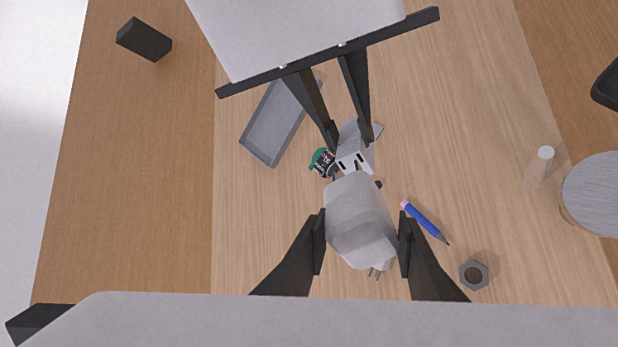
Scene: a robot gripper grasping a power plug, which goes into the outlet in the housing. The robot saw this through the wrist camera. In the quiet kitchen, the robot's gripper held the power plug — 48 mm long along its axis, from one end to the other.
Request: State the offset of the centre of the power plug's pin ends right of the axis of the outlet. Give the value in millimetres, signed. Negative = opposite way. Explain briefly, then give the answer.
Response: Tip at [351, 176], outlet at [355, 167]
Gap along the axis ≈ 26.3 mm
Pushed straight in, it lands at [354, 148]
Its miss has a component of 2.2 px left
Scale that way ≈ 1.64 px/mm
Offset = 2.2 / 1.64 = 1.3 mm
Answer: -1.3
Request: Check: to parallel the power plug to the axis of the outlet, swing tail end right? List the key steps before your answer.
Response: Tip at [351, 176]
30 mm back along its center line: [359, 215]
If it were straight, that would be at [348, 220]
The difference has a component of 10.8 px right
At about 2.32 px/mm, that's 10.8 / 2.32 = 4.7 mm
Its tail end leans asin(4.7 / 30) = 9° that way, so its tip points left
Answer: no
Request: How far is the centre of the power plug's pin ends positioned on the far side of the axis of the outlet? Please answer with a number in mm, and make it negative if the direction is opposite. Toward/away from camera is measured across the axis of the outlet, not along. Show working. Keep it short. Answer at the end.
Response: Tip at [351, 176], outlet at [355, 167]
Gap along the axis ≈ 26.3 mm
Pushed straight in, it lands at [354, 148]
Its miss has a component of 18.6 px towards the camera
Scale that way ≈ 1.35 px/mm
Offset = 18.6 / 1.35 = 13.8 mm
Answer: -13.8
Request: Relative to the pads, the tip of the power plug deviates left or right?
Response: left
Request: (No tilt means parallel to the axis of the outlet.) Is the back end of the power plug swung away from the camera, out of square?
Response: No
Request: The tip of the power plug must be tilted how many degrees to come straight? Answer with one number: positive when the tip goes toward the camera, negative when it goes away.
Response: +6°
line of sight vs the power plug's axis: 34 deg
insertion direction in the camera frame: [0.02, -0.66, 0.75]
